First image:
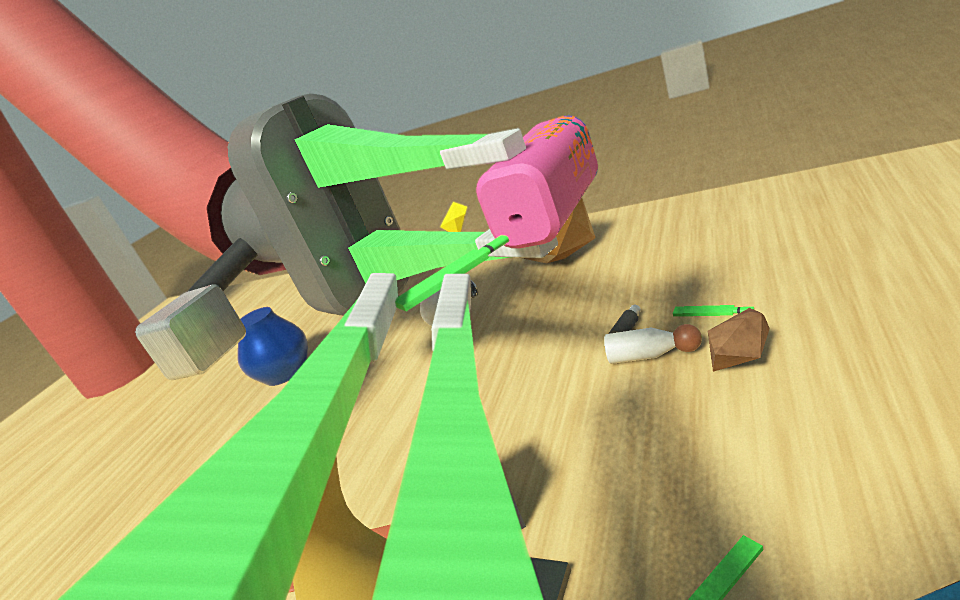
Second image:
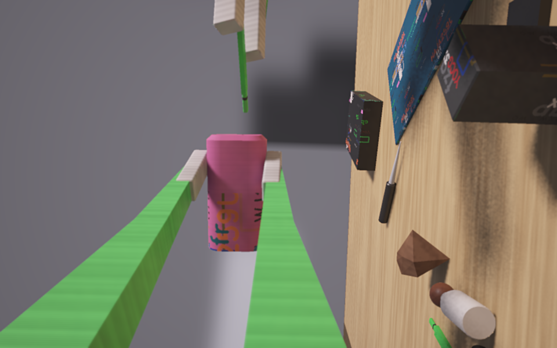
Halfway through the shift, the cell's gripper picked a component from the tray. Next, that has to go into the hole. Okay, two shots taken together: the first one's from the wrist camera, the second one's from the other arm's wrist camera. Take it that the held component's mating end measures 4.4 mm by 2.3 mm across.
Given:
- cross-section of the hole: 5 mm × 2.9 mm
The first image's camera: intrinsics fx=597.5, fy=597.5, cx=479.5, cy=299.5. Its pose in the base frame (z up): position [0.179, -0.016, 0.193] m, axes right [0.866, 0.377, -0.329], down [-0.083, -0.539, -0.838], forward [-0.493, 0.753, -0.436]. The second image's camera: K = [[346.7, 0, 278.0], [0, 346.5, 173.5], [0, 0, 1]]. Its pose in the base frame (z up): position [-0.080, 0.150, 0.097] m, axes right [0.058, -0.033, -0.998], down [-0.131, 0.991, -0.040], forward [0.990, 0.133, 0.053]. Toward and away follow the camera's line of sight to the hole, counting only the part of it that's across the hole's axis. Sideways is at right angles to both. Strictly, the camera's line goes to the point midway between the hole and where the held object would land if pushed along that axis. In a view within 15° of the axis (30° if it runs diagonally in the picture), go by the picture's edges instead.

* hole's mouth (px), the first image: (515, 218)
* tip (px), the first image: (505, 238)
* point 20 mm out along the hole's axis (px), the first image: (493, 245)
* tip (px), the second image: (245, 111)
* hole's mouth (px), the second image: (242, 134)
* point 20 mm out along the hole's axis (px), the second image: (242, 94)
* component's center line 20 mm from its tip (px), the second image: (243, 71)
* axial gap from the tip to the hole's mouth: 0.012 m
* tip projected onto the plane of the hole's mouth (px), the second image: (245, 134)
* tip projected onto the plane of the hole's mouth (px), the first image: (517, 223)

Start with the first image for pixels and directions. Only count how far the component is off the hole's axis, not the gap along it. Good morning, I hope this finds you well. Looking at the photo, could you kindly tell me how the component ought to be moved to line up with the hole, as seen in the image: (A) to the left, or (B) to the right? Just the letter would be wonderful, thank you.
A

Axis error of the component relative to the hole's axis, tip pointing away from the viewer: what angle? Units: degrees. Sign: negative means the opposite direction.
-25

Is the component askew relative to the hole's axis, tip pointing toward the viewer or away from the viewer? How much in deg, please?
25 deg toward

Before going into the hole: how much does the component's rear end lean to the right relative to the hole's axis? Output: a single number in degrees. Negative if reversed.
-16

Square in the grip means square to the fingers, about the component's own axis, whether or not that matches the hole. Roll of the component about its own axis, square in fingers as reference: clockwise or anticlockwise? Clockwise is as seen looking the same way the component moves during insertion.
anticlockwise

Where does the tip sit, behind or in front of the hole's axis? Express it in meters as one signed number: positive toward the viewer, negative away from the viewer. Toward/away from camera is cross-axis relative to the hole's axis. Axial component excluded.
-0.001

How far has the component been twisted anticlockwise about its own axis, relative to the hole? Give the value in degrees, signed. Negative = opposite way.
-2
